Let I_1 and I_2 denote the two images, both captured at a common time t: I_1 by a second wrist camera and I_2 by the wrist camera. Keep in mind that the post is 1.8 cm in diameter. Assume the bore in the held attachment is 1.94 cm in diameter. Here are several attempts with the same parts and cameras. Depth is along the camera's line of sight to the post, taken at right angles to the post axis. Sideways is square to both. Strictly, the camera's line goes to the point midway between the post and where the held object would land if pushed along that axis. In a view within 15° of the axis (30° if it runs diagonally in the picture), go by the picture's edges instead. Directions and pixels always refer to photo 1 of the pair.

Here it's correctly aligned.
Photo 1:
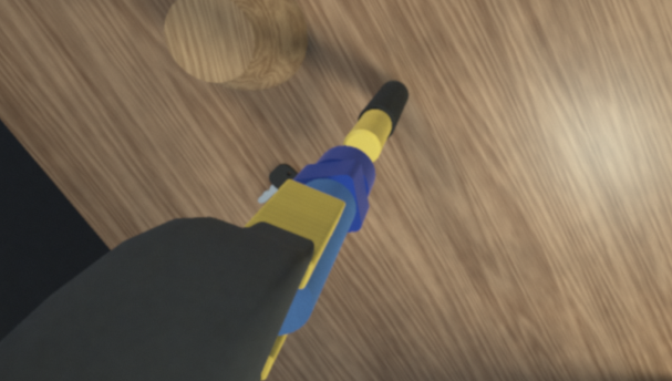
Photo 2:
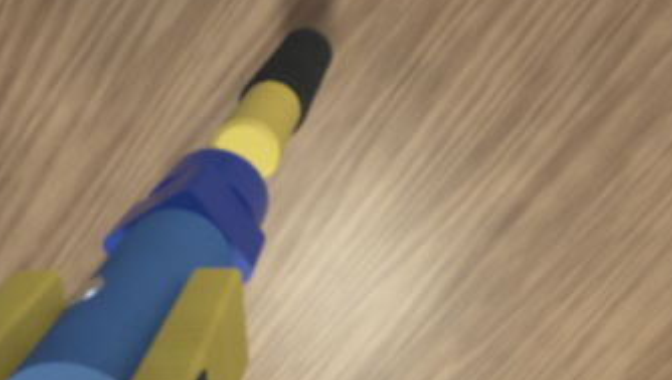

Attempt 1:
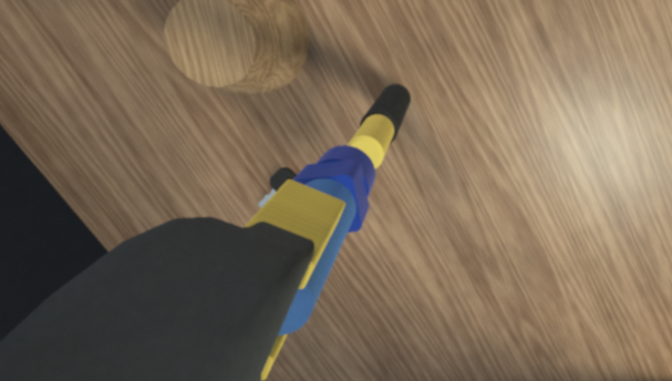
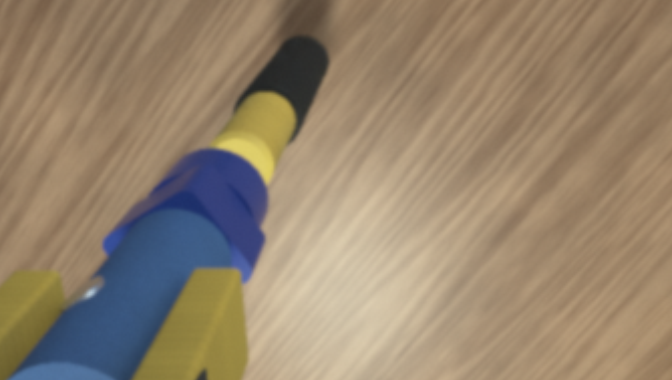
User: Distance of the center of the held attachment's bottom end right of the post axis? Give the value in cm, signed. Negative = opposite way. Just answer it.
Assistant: -0.26
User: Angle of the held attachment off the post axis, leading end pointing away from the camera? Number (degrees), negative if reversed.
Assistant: 0
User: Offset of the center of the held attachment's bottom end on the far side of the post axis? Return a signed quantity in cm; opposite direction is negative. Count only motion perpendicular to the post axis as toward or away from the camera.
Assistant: -0.08

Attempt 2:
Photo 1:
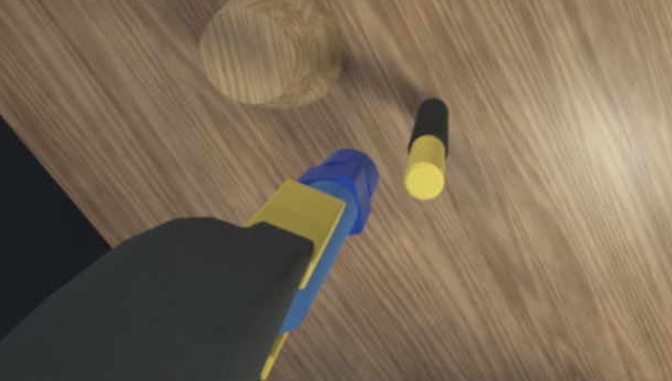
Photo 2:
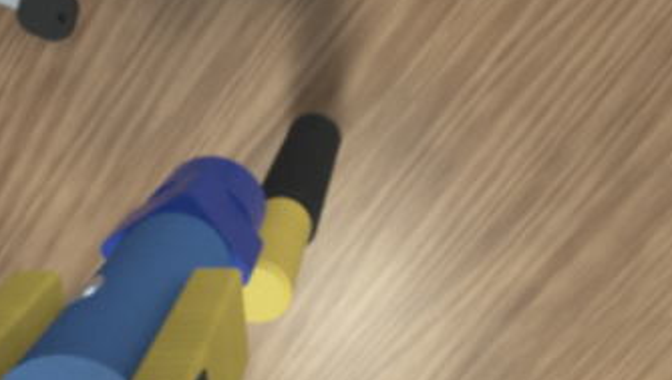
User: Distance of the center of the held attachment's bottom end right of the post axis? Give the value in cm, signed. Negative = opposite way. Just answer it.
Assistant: -3.00
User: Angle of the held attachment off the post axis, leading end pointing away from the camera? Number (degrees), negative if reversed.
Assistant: +1

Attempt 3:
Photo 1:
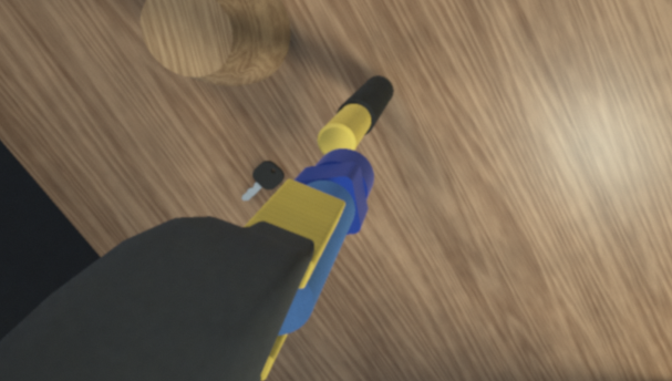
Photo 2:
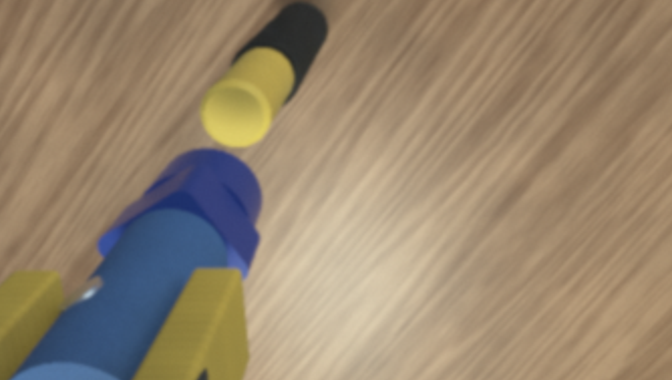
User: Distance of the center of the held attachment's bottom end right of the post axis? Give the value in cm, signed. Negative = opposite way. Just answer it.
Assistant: +1.01
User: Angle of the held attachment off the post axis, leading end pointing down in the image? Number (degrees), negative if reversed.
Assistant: +1
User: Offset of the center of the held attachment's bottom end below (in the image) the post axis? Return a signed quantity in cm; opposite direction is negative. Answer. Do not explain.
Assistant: +0.55

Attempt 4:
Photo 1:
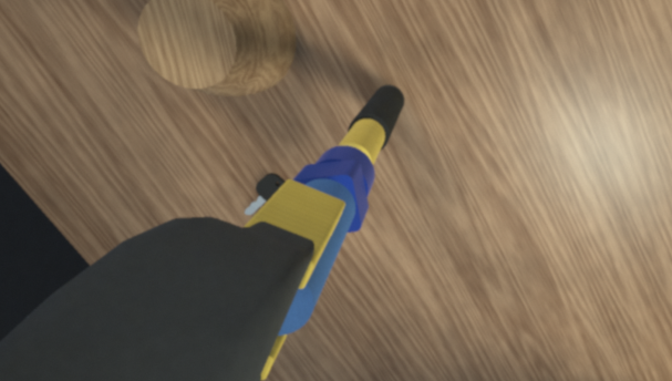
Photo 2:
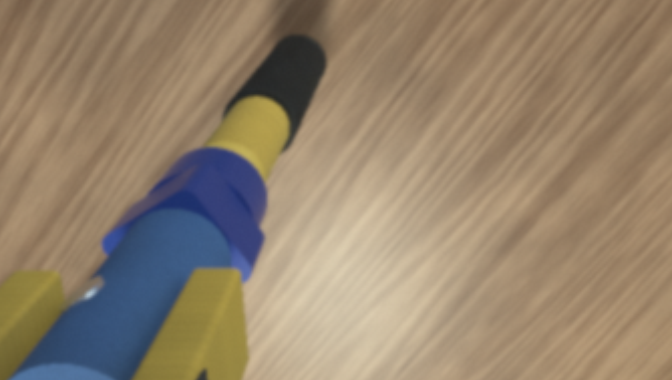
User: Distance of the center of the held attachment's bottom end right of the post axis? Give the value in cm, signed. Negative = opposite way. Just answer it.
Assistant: +0.02
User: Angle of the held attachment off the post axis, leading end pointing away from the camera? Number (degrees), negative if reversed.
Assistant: 0

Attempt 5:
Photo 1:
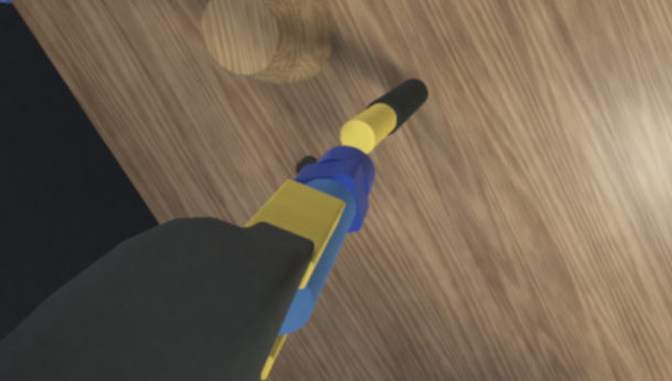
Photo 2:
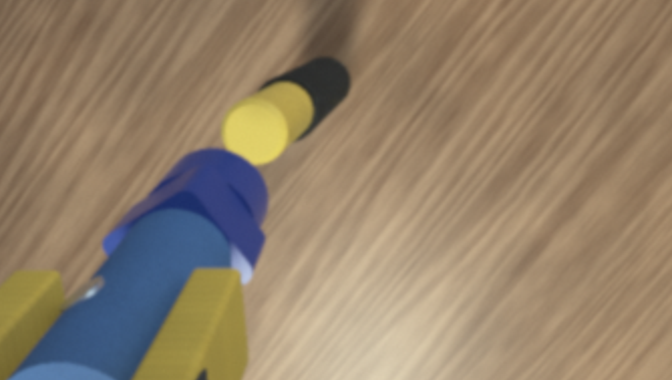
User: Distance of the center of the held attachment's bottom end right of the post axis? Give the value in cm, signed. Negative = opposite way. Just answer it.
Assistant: +0.80
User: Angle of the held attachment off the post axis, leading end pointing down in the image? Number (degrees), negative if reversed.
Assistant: -1
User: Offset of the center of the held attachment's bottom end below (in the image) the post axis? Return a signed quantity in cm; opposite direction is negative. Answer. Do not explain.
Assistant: +0.41
